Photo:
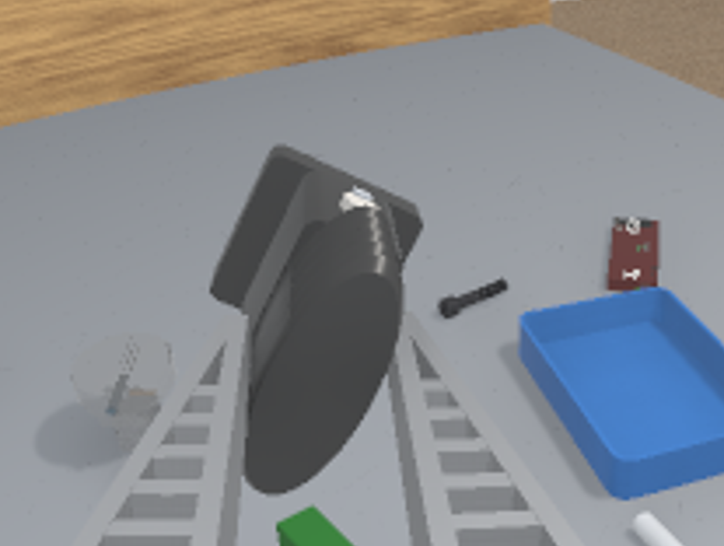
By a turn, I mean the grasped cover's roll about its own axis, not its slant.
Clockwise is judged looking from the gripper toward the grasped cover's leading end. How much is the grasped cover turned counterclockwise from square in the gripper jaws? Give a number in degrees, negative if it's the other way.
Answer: -26
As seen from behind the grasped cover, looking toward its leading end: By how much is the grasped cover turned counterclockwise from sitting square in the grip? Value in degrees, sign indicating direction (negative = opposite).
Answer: -26
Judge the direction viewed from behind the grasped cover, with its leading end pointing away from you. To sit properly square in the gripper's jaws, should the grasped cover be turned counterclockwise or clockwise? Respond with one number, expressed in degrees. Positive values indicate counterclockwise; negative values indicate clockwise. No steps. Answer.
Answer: 26
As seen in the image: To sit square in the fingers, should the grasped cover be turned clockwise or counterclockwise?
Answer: Counterclockwise
